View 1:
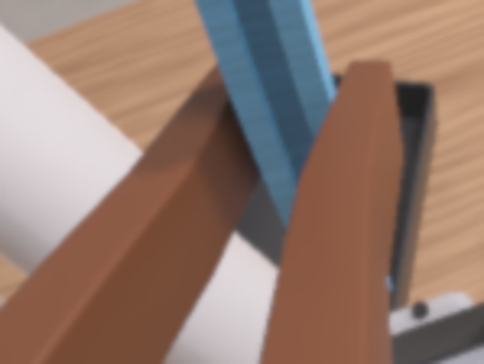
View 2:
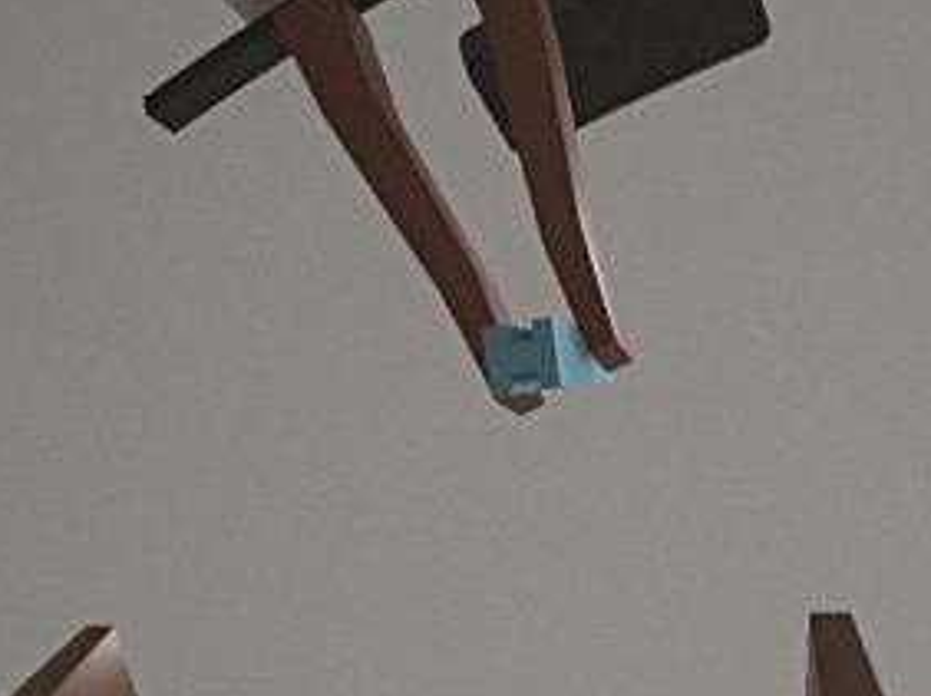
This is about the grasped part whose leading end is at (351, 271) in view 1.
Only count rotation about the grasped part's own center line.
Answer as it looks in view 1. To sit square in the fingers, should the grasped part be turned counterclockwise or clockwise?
Clockwise
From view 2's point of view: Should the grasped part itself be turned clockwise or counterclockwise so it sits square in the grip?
Counterclockwise
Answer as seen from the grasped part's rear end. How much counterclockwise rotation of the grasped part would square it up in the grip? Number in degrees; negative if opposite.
-17
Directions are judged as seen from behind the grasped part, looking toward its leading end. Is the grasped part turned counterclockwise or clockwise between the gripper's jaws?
Counterclockwise
